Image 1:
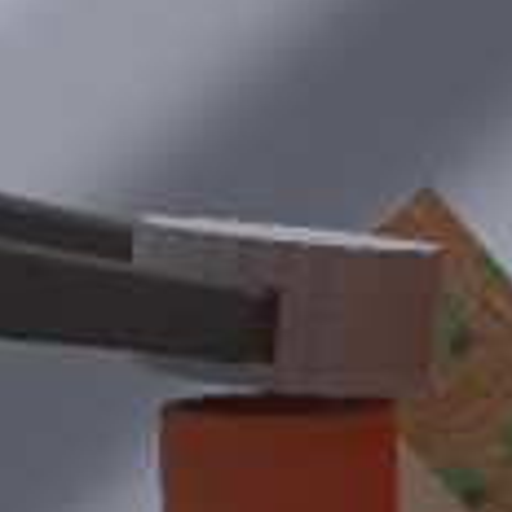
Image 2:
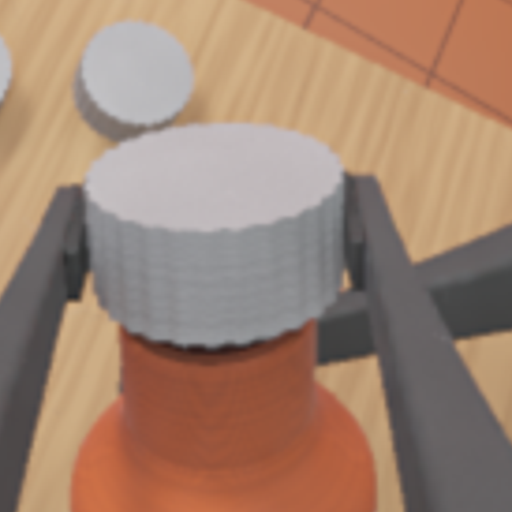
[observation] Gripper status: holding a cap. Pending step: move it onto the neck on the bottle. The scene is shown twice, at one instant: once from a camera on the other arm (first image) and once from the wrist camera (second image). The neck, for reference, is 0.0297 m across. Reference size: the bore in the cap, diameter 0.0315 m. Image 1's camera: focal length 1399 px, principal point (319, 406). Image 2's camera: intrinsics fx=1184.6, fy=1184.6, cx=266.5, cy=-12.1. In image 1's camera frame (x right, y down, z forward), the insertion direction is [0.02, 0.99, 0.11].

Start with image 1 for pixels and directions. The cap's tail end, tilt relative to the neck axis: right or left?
right
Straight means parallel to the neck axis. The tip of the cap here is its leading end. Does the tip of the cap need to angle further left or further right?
Further right
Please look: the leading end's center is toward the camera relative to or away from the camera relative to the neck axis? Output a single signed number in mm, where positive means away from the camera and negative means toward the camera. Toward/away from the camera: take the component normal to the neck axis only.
-1
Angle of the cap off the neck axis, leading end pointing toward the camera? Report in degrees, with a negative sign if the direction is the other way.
-3
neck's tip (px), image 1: (278, 402)
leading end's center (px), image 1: (277, 368)
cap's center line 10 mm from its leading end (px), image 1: (285, 288)
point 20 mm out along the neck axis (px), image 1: (274, 240)
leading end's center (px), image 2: (218, 275)
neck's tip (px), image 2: (215, 300)
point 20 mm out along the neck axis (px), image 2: (210, 186)
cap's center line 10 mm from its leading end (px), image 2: (216, 214)
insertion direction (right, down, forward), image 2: [0.02, 0.92, 0.39]
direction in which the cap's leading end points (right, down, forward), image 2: [0.03, 0.96, 0.27]
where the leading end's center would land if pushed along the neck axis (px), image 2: (220, 299)
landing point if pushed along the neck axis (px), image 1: (278, 402)
